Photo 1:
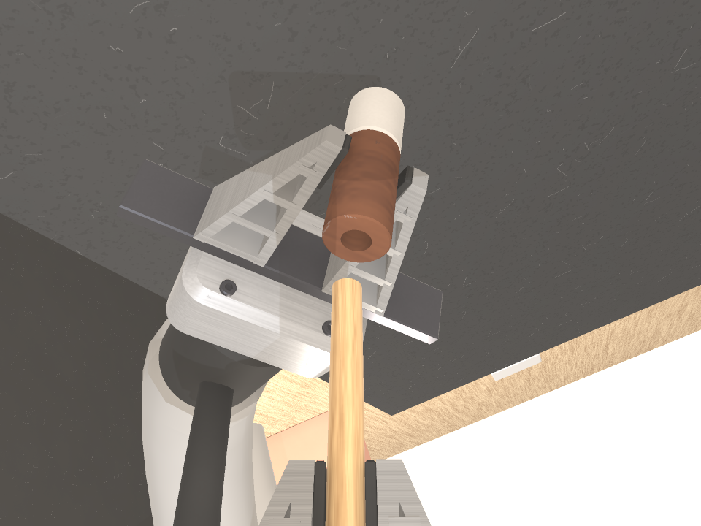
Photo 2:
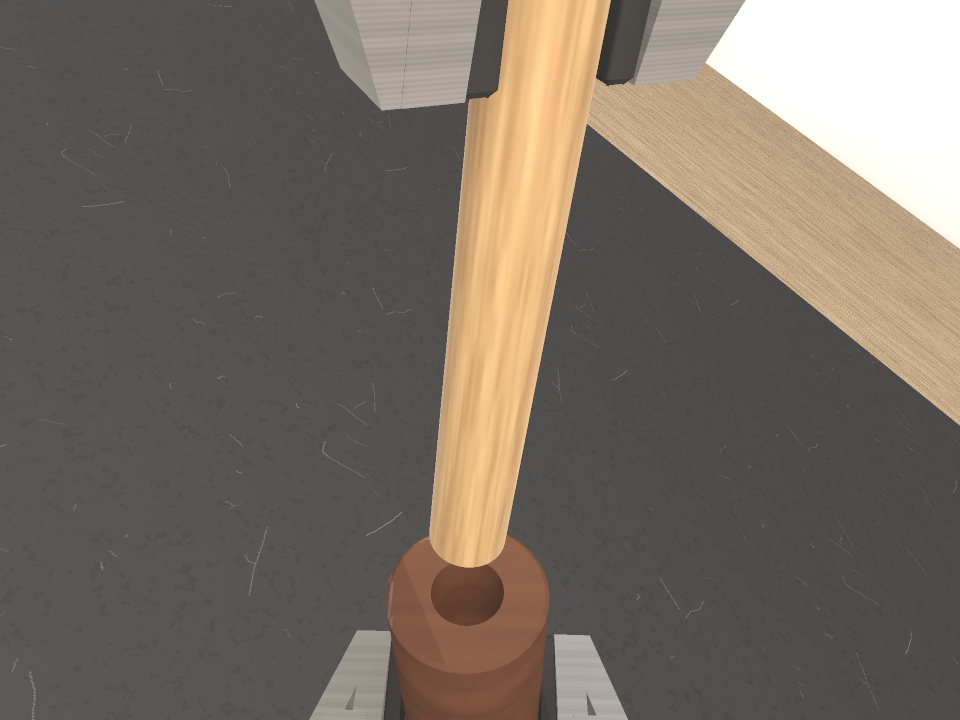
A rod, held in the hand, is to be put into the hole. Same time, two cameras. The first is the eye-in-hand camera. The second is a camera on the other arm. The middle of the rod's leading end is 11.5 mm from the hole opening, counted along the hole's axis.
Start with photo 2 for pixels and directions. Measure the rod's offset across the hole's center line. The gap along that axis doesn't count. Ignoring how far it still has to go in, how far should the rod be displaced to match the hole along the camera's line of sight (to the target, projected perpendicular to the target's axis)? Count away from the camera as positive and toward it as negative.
+1.9 mm
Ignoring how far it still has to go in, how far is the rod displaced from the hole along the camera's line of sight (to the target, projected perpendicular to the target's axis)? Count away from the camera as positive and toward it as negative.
-1.9 mm
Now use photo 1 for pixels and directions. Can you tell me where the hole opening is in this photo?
[356, 240]
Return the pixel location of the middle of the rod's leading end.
[347, 285]
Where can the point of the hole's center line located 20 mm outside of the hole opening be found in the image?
[344, 312]
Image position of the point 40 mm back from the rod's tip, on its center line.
[345, 471]
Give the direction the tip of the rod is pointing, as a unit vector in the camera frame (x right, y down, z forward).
[0.00, -0.76, 0.65]
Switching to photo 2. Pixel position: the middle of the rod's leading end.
[466, 540]
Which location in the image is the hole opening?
[467, 591]
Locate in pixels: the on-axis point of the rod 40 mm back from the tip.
[534, 63]
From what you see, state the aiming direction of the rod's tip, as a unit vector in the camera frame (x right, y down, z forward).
[-0.10, 0.77, 0.63]
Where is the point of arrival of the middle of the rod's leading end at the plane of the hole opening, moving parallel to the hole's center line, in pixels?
[469, 609]
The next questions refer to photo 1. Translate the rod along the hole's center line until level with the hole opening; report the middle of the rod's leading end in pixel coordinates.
[353, 245]
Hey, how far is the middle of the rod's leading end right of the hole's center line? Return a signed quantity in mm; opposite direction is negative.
-0.5
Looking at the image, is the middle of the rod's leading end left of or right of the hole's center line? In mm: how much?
left, 0.5 mm
